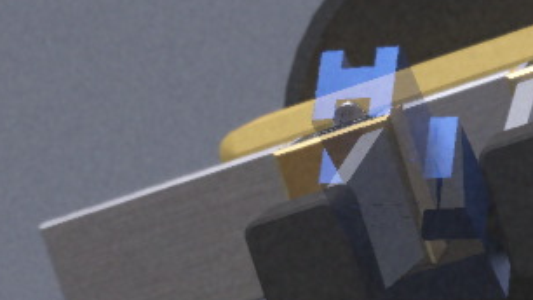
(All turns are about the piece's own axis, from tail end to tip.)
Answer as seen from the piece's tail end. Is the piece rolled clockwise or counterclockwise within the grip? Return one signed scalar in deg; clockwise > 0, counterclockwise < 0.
-16

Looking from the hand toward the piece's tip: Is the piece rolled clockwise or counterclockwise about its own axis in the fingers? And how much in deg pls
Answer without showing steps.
16 deg counterclockwise
